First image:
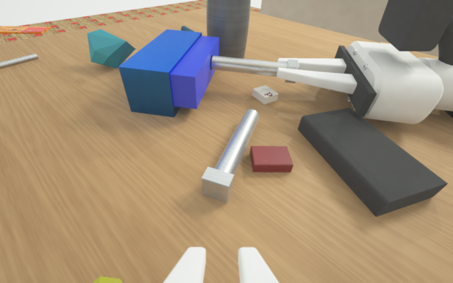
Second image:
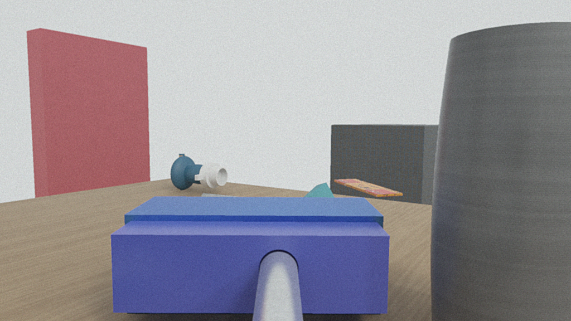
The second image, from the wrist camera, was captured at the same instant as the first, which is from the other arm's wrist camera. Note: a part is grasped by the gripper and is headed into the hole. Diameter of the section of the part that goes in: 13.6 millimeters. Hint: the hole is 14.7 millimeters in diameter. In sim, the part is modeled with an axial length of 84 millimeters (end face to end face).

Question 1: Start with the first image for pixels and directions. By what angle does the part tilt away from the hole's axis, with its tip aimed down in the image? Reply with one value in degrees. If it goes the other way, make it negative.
0
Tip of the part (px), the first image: [212, 62]
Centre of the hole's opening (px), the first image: [211, 62]
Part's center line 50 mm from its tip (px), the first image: [262, 68]
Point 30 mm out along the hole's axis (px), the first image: [240, 65]
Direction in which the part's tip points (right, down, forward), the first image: [-0.99, -0.14, 0.09]
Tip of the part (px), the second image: [278, 270]
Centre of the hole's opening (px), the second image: [278, 268]
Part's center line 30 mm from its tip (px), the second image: [278, 307]
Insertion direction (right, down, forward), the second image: [-0.01, -0.10, 1.00]
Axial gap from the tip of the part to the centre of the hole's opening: 1.3 mm
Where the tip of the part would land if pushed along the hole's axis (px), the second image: [278, 268]
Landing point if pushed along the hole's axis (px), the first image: [211, 62]
